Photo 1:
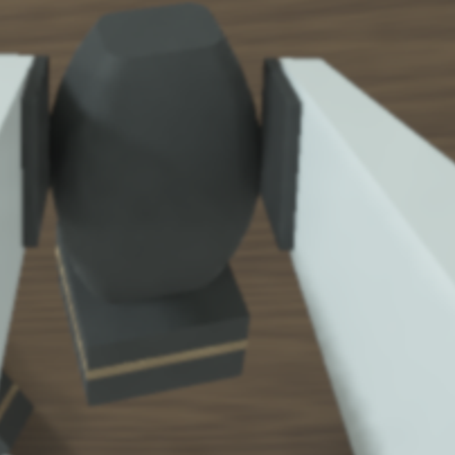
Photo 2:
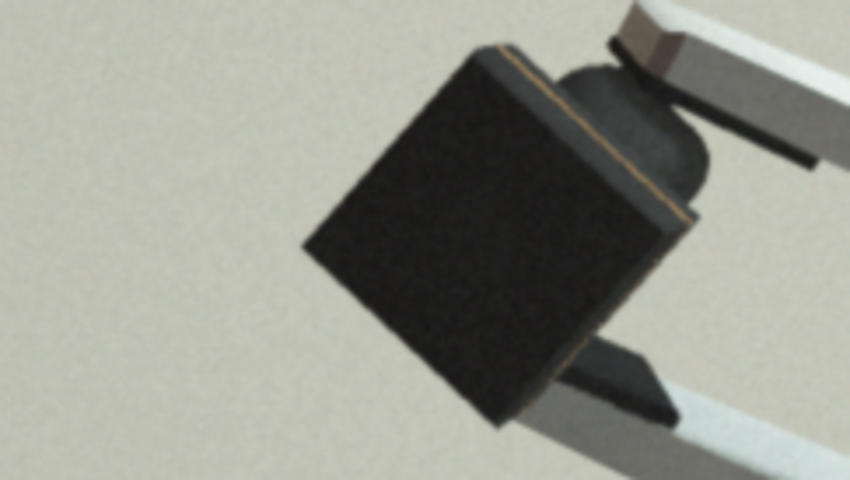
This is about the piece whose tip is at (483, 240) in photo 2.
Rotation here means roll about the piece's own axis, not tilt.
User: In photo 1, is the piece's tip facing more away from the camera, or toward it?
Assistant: Away
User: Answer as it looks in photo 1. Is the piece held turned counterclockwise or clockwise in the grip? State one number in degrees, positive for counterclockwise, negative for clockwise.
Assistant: +14
